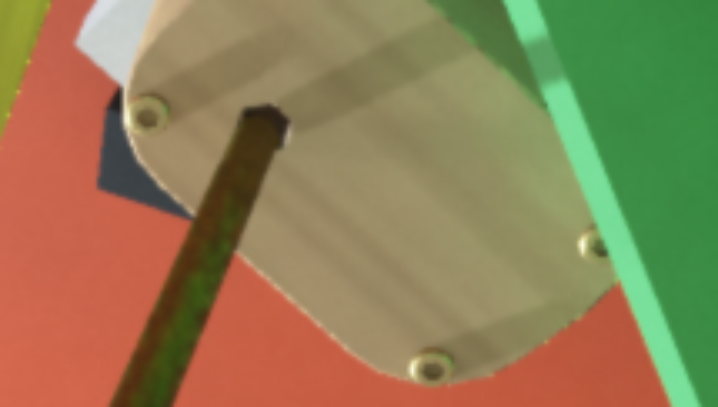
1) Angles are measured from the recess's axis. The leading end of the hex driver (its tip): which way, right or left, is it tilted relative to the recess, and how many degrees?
Right, 5°

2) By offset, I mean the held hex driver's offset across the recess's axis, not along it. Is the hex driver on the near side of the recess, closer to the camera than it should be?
No

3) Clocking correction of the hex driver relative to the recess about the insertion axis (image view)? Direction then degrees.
CCW 20 deg

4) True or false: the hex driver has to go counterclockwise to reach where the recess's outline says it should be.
True.

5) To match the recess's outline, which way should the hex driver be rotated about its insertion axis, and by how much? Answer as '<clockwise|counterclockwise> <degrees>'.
counterclockwise 20
